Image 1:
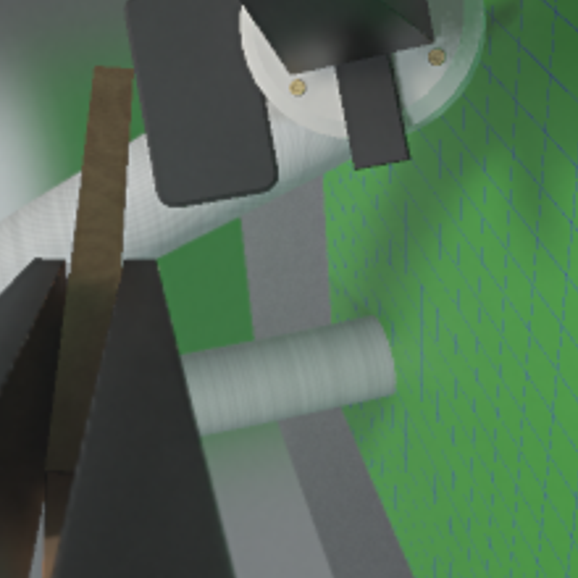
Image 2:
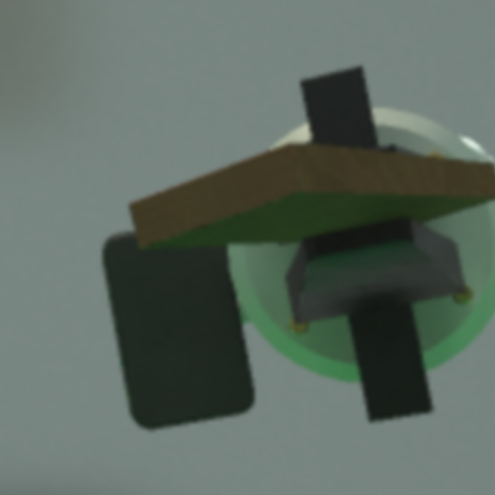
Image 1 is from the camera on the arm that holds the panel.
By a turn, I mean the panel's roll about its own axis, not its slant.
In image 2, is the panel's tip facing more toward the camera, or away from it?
toward
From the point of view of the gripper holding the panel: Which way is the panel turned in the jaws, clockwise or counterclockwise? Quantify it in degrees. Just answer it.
clockwise, 5°
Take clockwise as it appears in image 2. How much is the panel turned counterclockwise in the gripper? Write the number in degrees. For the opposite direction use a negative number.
5
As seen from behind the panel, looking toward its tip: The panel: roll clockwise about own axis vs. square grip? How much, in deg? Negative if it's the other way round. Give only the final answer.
5
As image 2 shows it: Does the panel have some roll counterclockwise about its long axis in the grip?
yes
